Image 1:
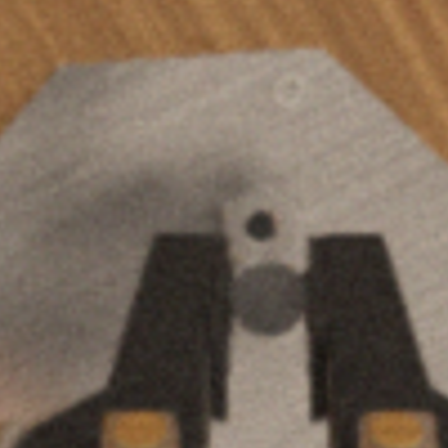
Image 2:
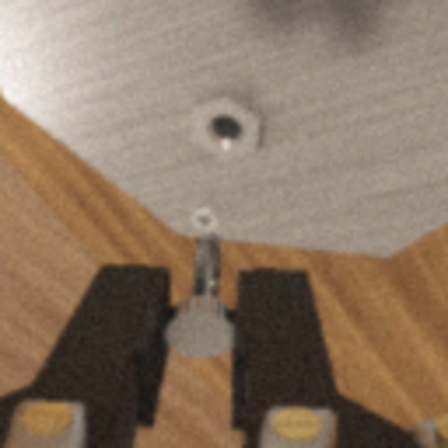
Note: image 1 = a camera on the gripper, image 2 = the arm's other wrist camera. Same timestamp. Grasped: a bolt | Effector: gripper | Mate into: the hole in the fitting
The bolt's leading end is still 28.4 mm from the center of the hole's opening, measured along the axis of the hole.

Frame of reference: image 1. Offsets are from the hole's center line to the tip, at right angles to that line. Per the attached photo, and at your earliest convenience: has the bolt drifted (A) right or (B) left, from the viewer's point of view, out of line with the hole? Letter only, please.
B

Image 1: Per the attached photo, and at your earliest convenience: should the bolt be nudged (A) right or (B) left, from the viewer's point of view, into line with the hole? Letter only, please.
A
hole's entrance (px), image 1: (261, 227)
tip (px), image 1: (268, 265)
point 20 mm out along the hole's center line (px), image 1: (286, 250)
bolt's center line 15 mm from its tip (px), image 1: (268, 291)
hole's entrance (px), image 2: (225, 130)
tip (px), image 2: (209, 242)
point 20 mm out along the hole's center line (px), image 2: (196, 203)
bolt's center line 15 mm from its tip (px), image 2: (202, 315)
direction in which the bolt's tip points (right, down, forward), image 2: [0.02, -0.72, 0.70]
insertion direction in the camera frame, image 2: [0.20, -0.71, 0.68]
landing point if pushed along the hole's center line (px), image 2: (249, 132)
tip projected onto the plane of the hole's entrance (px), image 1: (236, 230)
